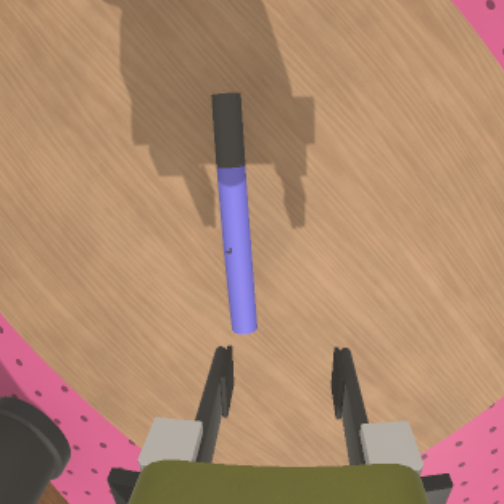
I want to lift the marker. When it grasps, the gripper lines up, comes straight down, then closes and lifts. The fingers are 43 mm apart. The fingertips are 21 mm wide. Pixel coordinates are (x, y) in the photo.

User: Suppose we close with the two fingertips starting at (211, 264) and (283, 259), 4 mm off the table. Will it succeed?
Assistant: Yes
